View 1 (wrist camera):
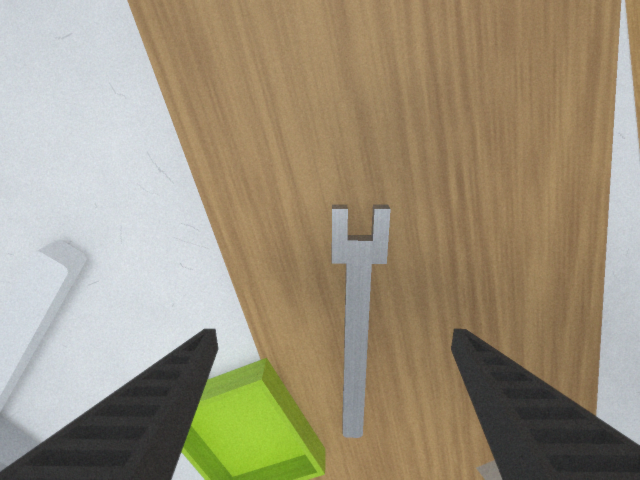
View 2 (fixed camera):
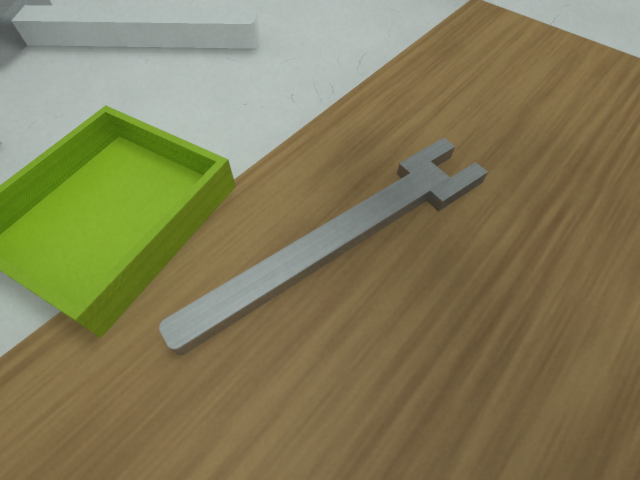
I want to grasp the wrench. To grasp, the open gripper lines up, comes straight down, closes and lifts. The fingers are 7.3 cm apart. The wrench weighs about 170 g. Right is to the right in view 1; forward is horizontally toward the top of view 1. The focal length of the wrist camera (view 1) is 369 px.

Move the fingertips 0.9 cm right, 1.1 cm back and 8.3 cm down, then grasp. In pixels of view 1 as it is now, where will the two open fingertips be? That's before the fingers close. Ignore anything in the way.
(279, 257) and (417, 257)

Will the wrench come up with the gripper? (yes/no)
no

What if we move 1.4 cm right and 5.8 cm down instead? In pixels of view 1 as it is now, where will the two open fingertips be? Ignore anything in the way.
(282, 259) and (443, 258)

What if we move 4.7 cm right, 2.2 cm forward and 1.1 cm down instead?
(366, 263) and (602, 262)

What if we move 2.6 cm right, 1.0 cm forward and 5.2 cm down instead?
(309, 244) and (480, 243)

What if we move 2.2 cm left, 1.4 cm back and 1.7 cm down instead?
(174, 341) and (371, 341)
